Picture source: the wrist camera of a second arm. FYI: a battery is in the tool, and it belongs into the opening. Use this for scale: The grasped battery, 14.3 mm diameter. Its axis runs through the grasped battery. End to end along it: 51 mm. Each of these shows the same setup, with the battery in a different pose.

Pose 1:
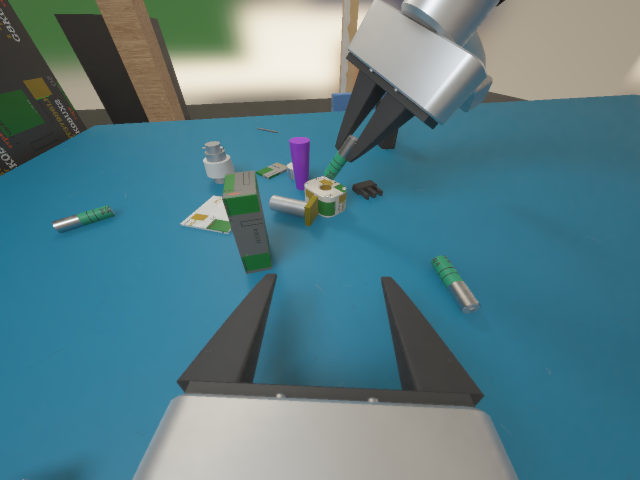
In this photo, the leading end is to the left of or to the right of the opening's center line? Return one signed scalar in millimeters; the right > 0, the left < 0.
3
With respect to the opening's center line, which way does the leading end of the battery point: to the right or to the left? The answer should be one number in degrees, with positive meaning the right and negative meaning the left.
-32
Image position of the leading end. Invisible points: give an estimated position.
[328, 176]

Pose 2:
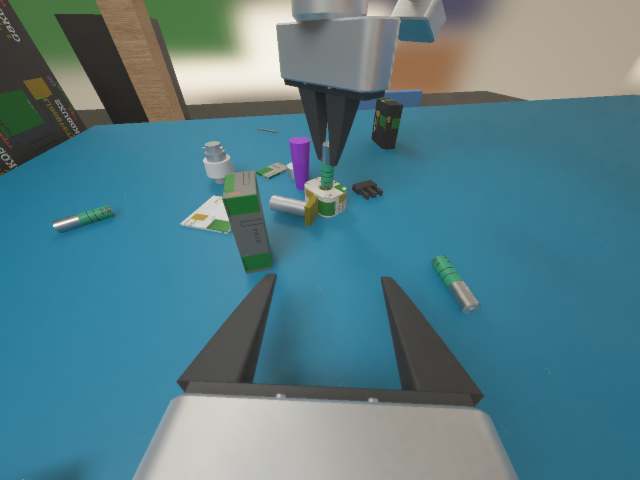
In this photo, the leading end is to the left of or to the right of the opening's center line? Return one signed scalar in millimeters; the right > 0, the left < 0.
1
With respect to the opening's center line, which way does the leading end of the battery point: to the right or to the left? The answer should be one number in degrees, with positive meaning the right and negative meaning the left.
-2
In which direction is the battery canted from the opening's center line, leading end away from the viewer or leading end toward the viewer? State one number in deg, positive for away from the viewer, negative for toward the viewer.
-1
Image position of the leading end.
[326, 186]
